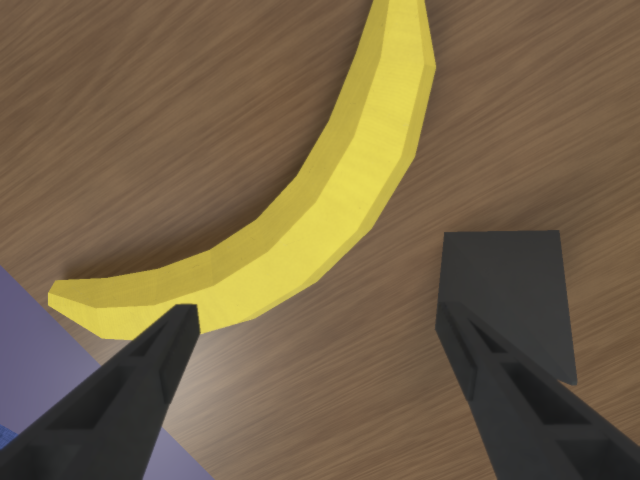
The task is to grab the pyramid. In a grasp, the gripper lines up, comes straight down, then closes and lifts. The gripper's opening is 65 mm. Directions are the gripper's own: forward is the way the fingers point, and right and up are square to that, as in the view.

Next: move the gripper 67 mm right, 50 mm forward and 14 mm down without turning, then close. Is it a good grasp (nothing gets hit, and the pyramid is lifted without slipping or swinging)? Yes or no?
Yes
